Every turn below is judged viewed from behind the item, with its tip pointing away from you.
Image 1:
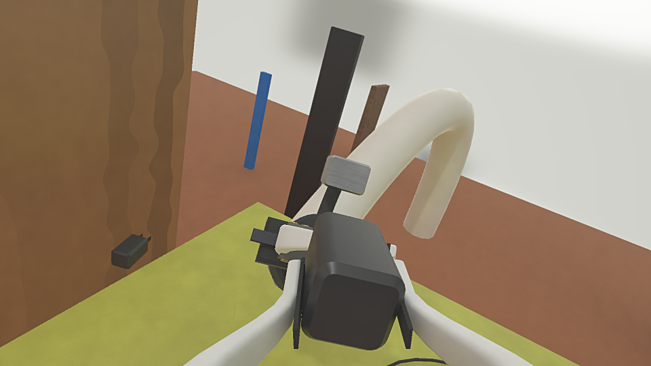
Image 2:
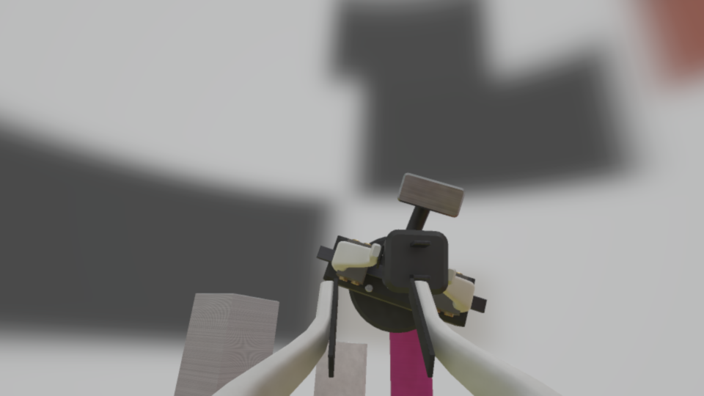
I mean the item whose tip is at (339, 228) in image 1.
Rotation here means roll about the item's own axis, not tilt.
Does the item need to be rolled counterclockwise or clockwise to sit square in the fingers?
Counterclockwise
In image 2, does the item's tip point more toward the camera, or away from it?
Toward
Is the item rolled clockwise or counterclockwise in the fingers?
Clockwise
